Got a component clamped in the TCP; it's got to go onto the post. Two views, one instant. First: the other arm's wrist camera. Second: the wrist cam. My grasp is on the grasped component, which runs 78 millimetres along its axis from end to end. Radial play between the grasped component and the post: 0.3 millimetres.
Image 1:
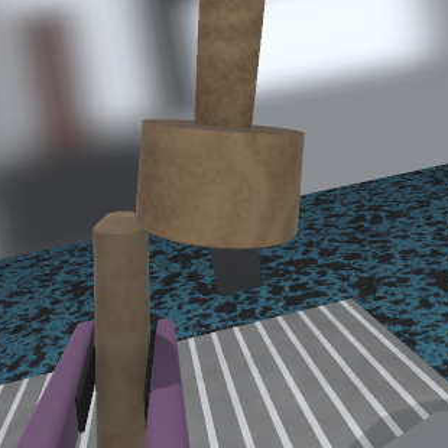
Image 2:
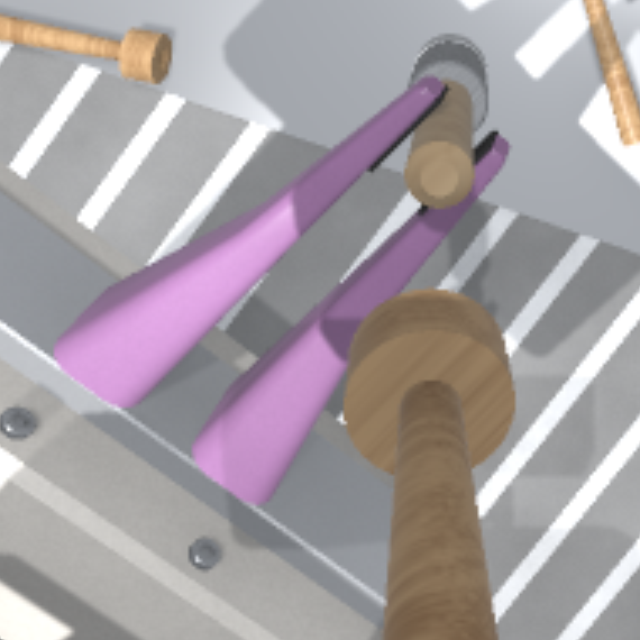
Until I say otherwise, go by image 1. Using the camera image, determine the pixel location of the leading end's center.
(215, 223)

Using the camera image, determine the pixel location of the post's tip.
(120, 214)

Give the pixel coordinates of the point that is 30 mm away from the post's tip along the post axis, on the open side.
(117, 27)

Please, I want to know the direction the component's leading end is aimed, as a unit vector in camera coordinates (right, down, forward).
[-0.07, 1.00, 0.01]

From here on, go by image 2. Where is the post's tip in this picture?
(439, 178)

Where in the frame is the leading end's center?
(428, 359)

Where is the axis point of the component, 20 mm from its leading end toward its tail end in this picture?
(432, 443)

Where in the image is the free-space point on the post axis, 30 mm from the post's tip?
(431, 250)

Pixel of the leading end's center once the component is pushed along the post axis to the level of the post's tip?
(429, 351)

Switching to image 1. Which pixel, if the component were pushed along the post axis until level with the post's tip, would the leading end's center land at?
(216, 243)

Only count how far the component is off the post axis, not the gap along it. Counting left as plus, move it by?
13.1 mm

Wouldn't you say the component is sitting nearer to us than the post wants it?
Yes

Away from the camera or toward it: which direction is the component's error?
Toward the camera.

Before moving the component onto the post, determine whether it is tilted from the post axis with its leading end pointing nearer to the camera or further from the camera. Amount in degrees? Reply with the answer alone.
2 deg further

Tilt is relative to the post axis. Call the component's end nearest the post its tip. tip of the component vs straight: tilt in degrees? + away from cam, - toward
+2°

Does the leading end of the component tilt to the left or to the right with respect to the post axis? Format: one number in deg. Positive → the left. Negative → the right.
5

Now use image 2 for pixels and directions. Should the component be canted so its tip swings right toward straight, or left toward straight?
Right
